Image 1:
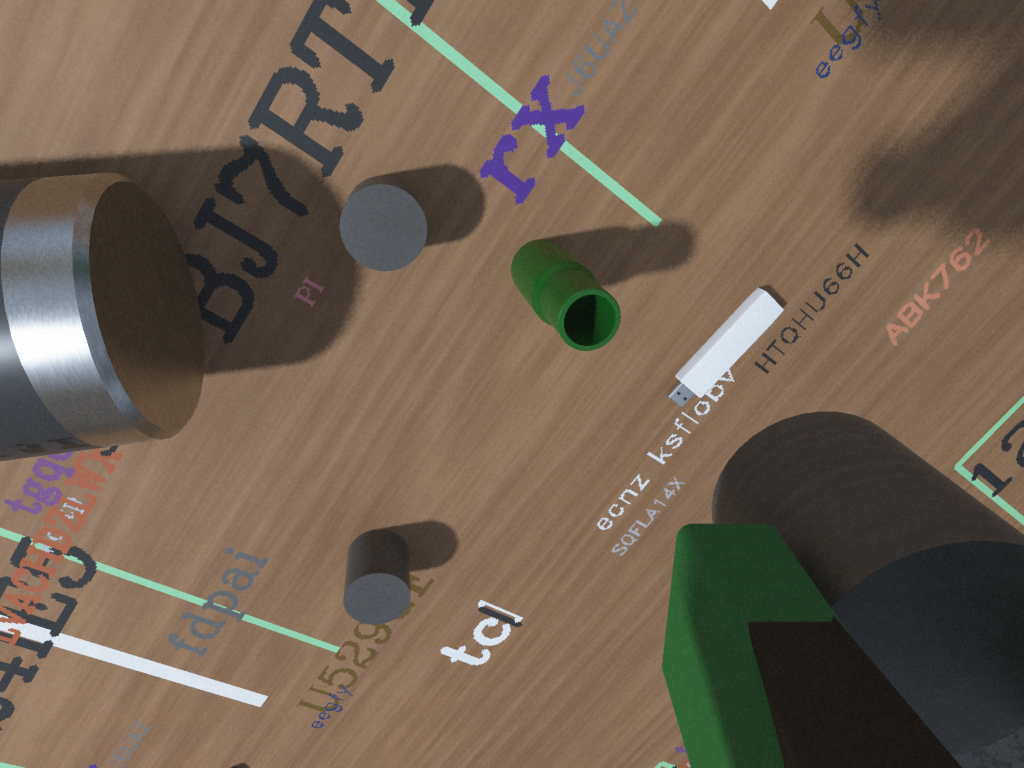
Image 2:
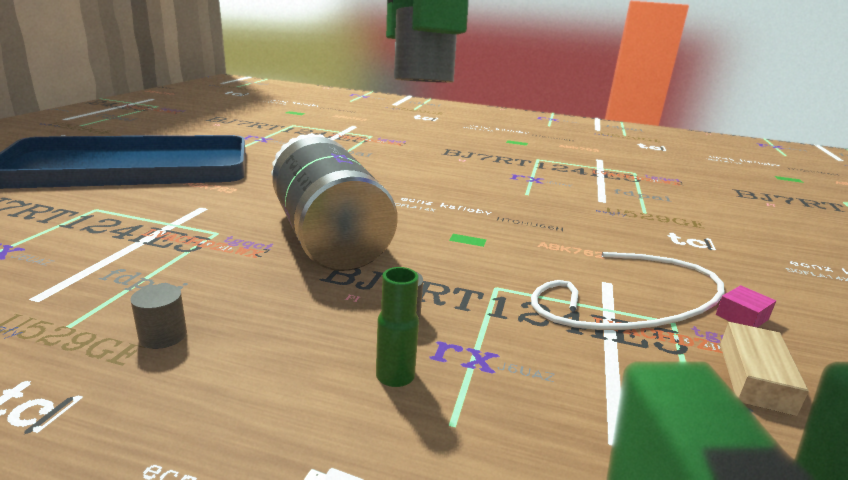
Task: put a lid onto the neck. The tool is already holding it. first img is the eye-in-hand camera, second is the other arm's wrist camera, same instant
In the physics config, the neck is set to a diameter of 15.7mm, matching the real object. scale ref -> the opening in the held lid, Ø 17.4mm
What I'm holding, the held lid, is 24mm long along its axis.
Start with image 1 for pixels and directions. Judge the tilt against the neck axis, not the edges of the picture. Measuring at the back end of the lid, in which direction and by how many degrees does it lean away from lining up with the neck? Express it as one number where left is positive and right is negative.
+10°
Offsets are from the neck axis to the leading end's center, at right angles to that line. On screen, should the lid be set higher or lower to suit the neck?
lower
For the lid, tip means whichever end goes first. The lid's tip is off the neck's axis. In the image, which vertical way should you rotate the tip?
Up
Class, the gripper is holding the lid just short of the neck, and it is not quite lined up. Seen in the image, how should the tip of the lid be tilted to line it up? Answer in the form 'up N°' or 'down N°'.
up 3°
